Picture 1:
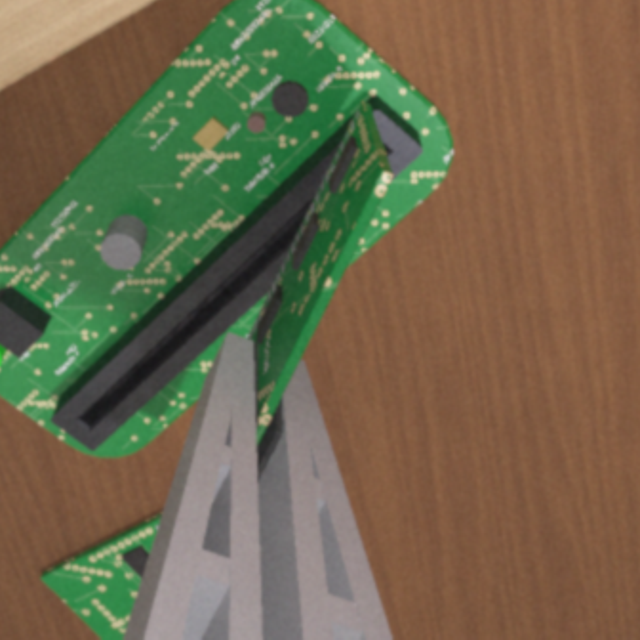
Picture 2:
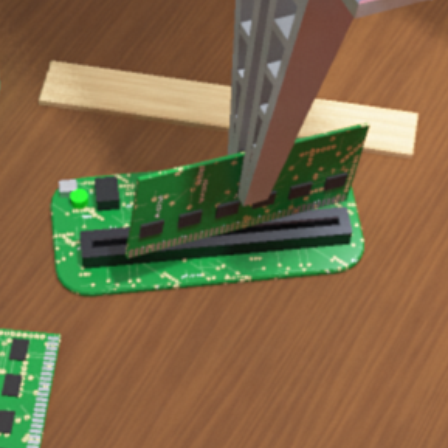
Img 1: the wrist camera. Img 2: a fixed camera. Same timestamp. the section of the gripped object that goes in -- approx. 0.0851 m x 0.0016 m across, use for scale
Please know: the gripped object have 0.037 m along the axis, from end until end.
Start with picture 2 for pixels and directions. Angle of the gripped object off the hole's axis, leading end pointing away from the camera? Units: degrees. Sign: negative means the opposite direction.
-6

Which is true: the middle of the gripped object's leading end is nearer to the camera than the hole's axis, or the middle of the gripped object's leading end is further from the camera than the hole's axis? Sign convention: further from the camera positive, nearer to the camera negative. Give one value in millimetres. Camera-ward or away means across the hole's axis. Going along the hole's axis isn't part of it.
-3.4

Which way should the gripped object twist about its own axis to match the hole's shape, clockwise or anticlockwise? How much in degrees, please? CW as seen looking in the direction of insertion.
18 degrees clockwise

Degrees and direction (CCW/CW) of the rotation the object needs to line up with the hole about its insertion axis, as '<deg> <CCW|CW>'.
18 CW
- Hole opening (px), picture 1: [221, 296]
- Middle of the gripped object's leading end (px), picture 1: [263, 313]
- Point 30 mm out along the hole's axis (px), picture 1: [201, 410]
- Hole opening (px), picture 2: [216, 231]
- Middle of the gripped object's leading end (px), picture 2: [239, 227]
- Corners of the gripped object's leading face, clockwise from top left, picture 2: [130, 253], [339, 199], [341, 202], [132, 257]
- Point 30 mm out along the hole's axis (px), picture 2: [217, 178]
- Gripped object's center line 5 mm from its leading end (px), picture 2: [241, 217]
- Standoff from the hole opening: 7.8 mm
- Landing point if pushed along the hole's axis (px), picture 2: [238, 240]
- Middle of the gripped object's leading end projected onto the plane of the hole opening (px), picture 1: [266, 287]
